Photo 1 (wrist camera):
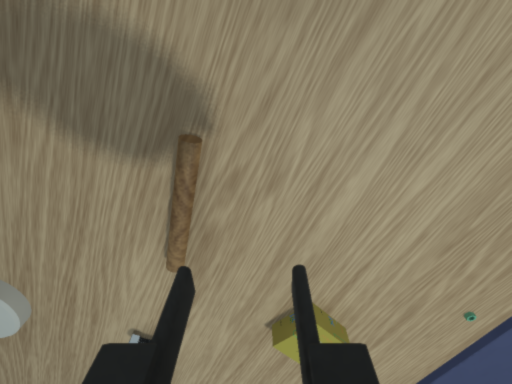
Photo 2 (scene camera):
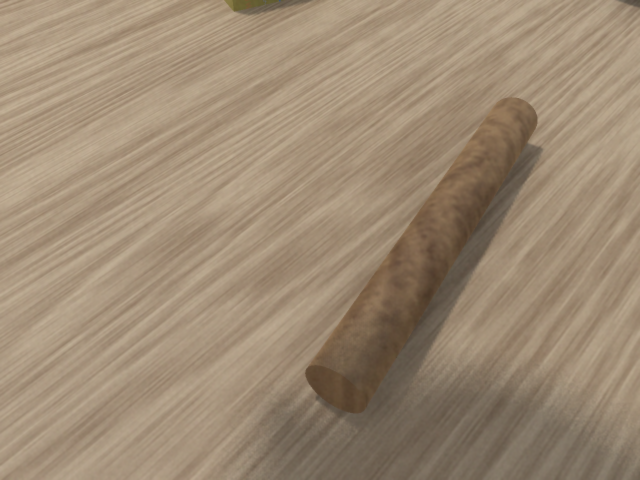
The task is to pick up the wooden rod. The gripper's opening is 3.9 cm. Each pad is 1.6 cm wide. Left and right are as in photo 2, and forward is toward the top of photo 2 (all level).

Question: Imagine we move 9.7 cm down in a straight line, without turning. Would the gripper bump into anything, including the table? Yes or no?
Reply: No
